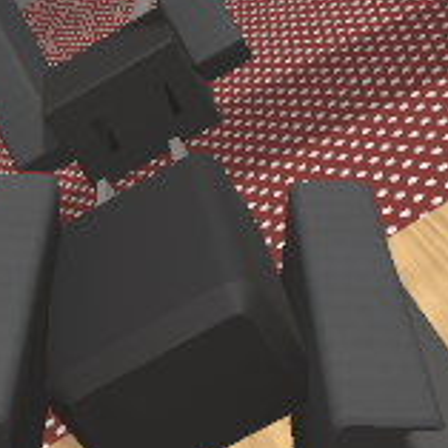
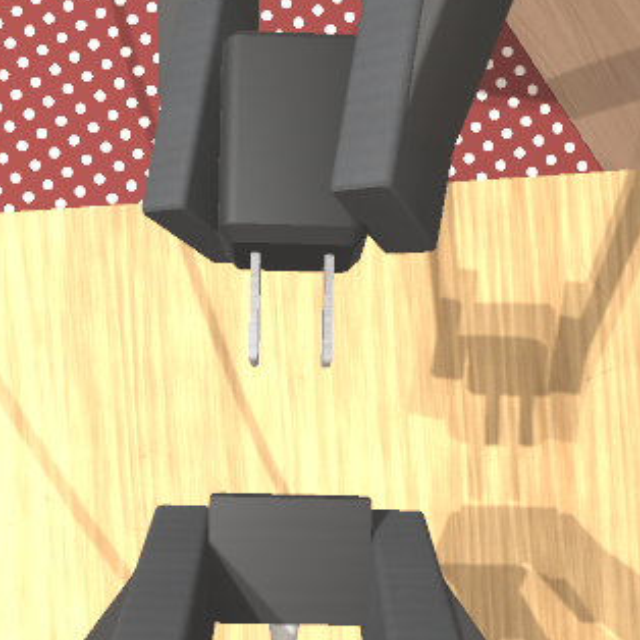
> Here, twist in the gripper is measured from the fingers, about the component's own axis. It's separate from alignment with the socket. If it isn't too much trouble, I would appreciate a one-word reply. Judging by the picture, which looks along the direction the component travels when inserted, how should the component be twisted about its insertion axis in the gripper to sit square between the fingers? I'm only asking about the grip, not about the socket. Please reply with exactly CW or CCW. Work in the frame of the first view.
CW
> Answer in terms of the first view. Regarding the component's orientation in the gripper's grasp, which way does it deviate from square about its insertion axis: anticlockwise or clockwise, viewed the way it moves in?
Anticlockwise
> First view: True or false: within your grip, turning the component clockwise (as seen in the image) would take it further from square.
False
